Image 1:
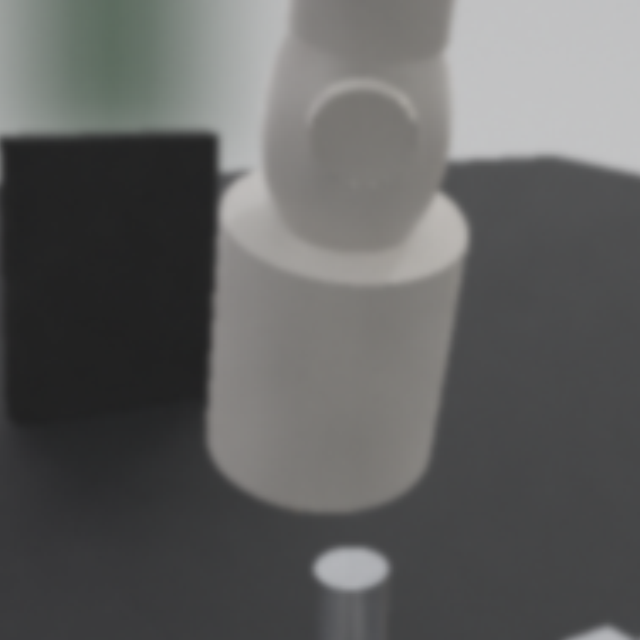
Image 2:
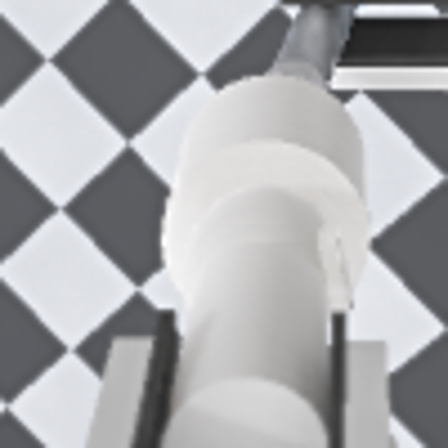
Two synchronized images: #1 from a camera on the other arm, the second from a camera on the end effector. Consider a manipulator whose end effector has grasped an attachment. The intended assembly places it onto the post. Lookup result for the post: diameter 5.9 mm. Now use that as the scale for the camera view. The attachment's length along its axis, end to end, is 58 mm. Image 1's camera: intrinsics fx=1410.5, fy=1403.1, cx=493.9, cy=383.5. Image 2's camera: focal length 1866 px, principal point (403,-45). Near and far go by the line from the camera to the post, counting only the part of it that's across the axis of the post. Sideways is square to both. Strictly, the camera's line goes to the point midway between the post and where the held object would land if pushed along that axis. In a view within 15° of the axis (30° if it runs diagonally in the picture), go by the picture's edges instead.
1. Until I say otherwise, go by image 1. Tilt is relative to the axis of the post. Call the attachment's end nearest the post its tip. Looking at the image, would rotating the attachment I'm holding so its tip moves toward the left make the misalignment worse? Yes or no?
Yes
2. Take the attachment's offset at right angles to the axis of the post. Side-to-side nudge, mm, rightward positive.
3 mm
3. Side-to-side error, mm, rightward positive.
-3 mm
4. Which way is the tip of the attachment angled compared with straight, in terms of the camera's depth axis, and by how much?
Away from the camera, 10°
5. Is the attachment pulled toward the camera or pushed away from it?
pushed
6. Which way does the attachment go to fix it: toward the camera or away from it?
Toward the camera, 1 mm.
